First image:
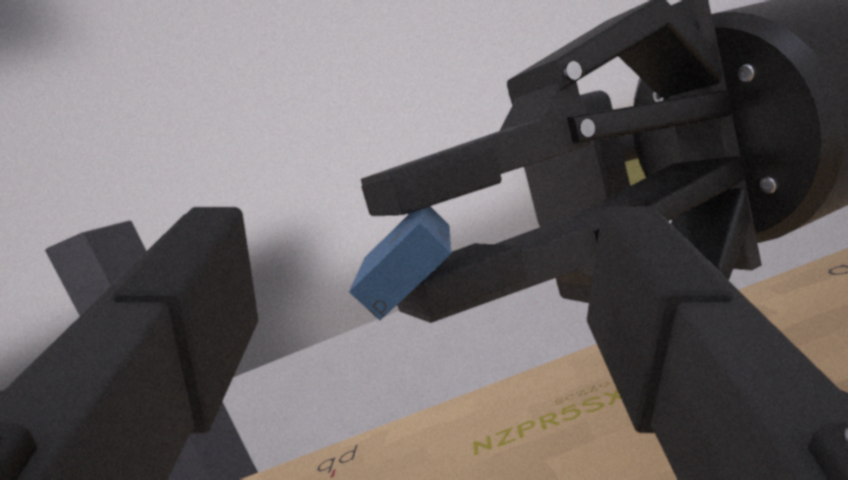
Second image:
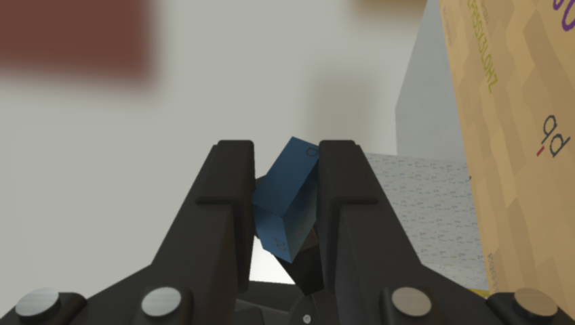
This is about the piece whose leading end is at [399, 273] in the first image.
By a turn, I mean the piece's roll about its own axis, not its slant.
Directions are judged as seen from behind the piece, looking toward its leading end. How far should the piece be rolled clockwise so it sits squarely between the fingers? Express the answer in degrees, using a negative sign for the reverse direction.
-29.3
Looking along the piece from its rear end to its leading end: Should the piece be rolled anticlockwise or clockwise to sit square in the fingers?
anticlockwise
